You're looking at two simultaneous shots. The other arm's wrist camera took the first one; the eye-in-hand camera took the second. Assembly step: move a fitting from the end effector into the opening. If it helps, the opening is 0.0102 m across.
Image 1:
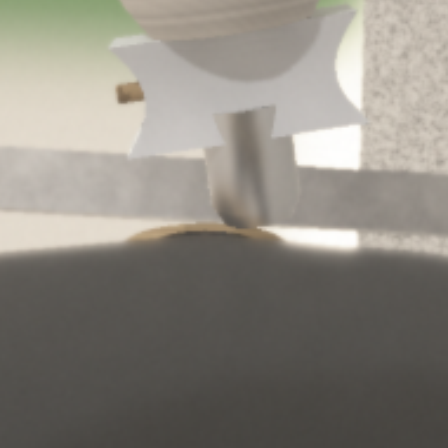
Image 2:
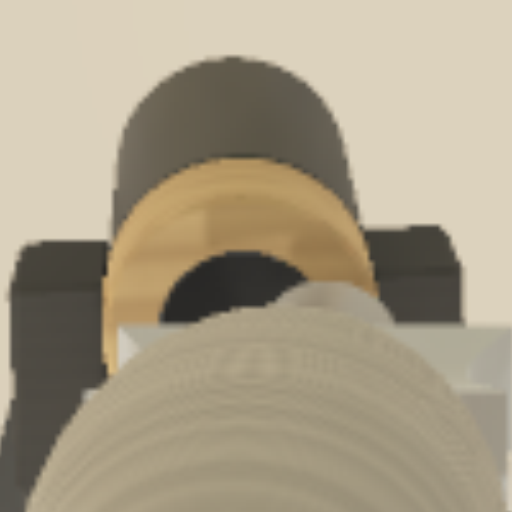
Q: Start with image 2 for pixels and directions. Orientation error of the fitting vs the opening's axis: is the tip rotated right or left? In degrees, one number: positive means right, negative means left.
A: 8
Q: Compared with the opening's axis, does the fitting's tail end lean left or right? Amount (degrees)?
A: 8 deg left
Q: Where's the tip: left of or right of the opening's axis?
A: Right
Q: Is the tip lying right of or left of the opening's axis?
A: Right
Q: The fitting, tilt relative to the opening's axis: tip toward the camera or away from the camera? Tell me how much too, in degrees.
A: 1 deg toward
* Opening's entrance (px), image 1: (205, 244)
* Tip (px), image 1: (258, 217)
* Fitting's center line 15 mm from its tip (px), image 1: (237, 70)
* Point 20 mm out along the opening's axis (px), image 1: (204, 44)
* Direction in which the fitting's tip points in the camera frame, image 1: [0.15, 0.96, 0.25]
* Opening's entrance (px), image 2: (242, 331)
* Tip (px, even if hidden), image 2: (331, 339)
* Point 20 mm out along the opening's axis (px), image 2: (249, 441)
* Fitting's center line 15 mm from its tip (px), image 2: (306, 429)
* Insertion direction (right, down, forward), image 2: [-0.14, -0.18, 0.97]
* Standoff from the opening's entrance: 3 mm
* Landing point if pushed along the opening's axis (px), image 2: (329, 325)
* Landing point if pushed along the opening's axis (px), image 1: (258, 243)
